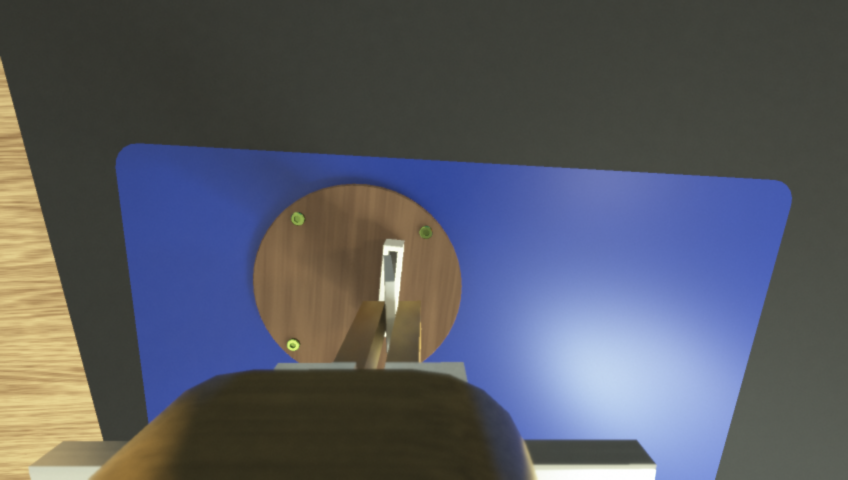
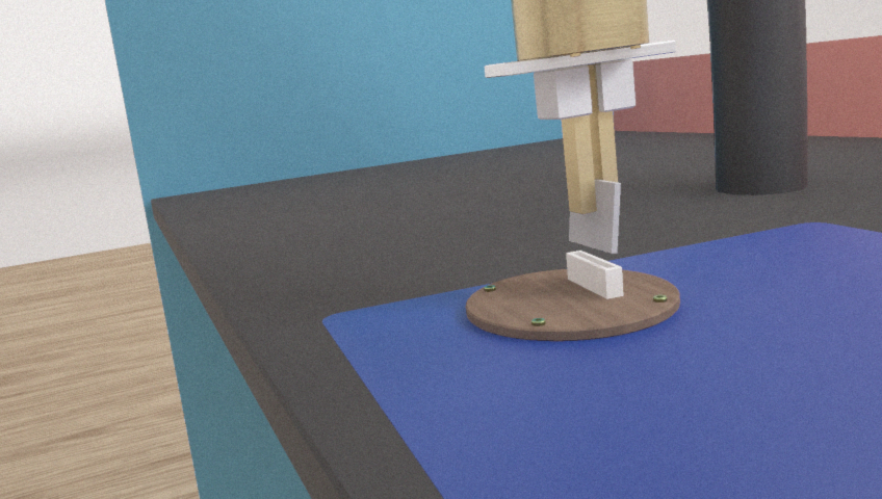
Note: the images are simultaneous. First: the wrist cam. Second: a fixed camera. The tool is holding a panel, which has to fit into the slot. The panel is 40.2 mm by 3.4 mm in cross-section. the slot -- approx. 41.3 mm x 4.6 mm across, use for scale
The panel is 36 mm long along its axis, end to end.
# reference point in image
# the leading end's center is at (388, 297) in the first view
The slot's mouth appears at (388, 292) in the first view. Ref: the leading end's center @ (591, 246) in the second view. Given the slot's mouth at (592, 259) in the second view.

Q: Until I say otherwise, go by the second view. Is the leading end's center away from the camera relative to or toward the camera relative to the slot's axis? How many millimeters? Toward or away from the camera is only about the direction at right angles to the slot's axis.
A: 0.4 mm away

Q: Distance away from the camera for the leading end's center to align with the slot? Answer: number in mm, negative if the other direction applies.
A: -0.4

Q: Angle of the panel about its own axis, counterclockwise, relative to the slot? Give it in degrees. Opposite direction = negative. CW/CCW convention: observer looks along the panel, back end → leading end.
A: 7

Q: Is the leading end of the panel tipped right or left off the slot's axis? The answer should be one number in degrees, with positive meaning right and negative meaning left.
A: -6

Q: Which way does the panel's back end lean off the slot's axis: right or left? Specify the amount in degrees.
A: 6° right

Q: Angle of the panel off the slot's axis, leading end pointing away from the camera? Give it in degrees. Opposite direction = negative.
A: -3

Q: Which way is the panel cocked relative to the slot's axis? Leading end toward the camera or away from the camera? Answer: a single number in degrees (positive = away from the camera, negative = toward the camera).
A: -3
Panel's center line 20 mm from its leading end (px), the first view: (389, 316)
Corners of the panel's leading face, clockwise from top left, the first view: (383, 255), (390, 254), (393, 337), (386, 337)
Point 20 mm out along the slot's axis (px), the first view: (385, 309)
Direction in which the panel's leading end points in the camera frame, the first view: [-0.14, -0.21, 0.97]
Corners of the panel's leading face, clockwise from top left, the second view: (568, 240), (574, 240), (617, 253), (611, 253)
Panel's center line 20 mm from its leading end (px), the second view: (593, 209)
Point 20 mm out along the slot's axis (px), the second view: (590, 222)
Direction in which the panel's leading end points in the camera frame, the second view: [0.00, 0.98, 0.19]
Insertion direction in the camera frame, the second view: [0.10, 0.97, 0.22]
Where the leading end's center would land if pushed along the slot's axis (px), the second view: (592, 259)
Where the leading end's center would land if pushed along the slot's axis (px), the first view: (389, 292)

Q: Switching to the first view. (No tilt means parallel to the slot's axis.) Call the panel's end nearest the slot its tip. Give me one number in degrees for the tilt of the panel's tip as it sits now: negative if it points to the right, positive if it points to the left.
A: +6°

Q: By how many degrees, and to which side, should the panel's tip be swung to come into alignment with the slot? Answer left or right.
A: 6 degrees, right

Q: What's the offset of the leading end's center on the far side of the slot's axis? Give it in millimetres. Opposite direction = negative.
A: -0.4
